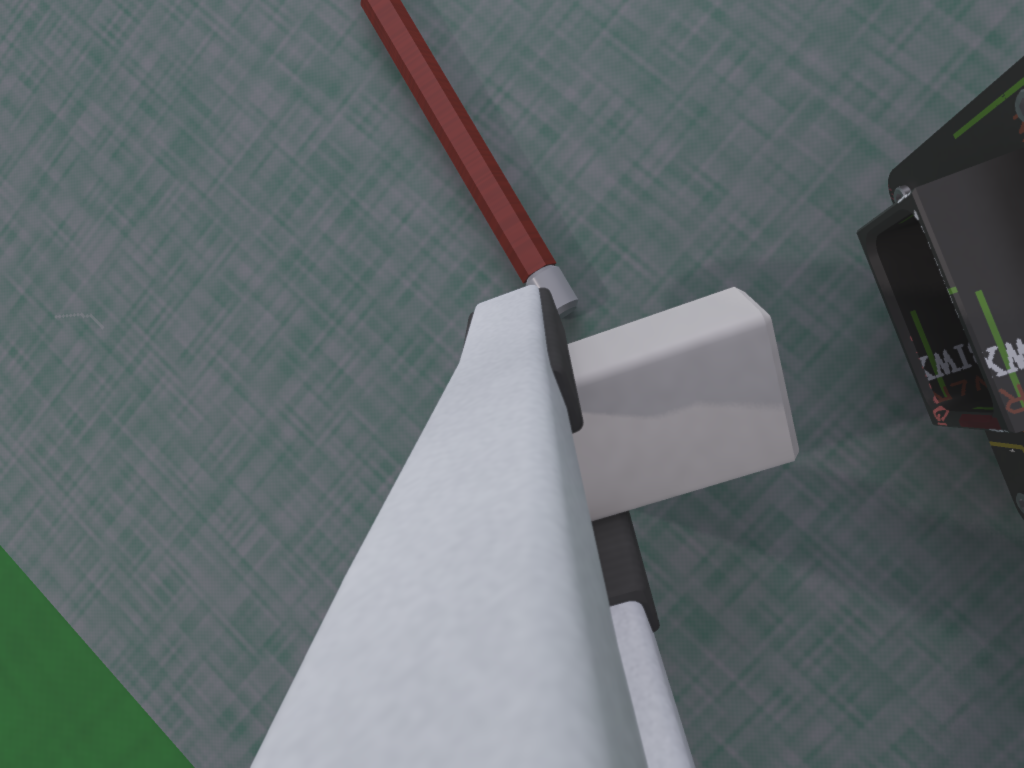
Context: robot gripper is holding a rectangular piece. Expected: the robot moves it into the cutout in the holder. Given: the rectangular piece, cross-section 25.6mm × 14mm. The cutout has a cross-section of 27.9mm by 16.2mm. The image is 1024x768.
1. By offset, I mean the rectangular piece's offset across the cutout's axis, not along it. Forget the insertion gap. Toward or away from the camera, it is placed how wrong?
Too far away from the camera
